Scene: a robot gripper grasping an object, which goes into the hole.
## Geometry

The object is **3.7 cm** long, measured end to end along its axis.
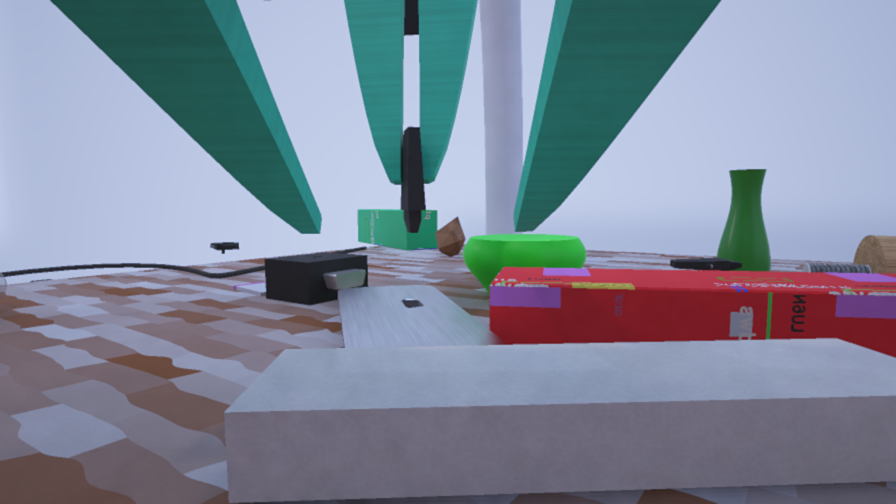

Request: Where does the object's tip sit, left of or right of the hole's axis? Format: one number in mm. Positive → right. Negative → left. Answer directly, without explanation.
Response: 0.5
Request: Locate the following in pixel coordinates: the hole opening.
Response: (412, 303)
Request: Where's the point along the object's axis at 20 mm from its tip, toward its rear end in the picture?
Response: (412, 177)
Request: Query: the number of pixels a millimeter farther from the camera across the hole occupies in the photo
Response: 0.5
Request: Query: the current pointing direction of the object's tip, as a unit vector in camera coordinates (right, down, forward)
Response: [0.01, 0.99, 0.11]
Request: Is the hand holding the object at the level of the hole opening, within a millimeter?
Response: no
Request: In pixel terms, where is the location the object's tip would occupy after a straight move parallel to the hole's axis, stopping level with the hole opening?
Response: (413, 303)
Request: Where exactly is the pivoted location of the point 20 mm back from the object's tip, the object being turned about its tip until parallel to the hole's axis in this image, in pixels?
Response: (412, 177)
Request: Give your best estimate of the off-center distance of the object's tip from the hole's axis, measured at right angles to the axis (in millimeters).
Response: 0.5
